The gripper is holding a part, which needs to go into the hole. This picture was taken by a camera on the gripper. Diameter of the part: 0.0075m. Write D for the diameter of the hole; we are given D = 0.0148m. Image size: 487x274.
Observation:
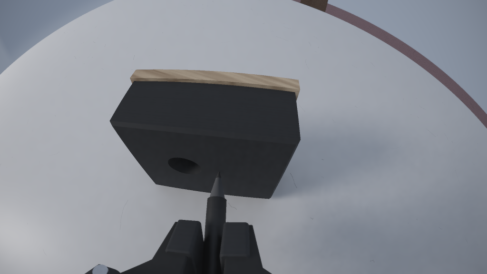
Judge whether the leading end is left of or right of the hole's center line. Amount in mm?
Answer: Right, 15 mm
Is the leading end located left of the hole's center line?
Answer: No
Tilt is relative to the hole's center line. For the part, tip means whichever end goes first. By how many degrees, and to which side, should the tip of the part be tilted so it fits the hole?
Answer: 4° to the right
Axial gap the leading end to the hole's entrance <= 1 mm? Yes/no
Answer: Yes
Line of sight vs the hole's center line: 66°
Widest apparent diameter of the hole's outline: 35 px
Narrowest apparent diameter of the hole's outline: 14 px
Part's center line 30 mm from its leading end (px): (214, 244)
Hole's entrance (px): (184, 166)
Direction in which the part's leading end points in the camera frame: [0.00, -0.77, 0.64]
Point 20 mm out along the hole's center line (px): (173, 211)
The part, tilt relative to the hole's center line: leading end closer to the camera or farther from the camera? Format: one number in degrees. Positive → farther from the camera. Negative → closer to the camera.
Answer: +5
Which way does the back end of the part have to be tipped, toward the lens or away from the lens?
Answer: Away from the lens
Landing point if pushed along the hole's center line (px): (219, 171)
